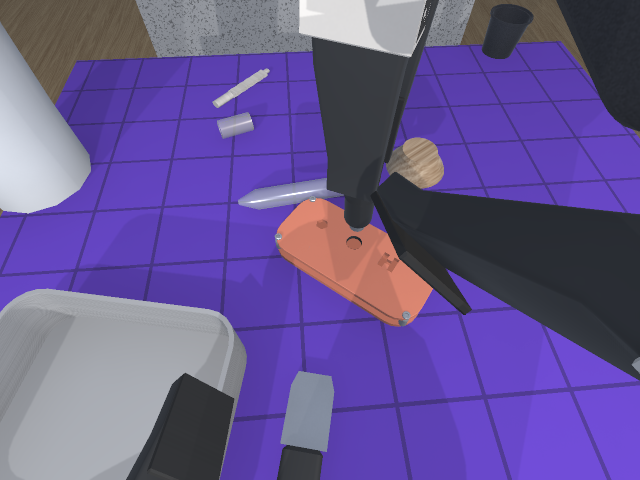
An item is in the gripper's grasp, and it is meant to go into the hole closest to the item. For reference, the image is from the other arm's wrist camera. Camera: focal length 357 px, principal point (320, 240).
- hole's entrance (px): (354, 242)
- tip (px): (357, 225)
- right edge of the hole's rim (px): (361, 243)
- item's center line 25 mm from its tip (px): (359, 203)
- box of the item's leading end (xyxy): [349, 218, 364, 231]
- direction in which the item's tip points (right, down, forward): [0.04, 0.43, 0.90]
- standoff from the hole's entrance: 23.8 mm
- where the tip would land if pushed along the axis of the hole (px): (353, 245)
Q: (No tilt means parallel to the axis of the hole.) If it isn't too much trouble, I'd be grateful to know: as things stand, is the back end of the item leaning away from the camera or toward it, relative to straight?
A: Toward
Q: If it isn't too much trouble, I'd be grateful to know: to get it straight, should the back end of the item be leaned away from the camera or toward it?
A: Away
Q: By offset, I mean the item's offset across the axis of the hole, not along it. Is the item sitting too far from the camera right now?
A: No
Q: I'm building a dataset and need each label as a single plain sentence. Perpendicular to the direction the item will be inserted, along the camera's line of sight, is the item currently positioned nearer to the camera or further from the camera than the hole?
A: It is positioned nearer to the camera.
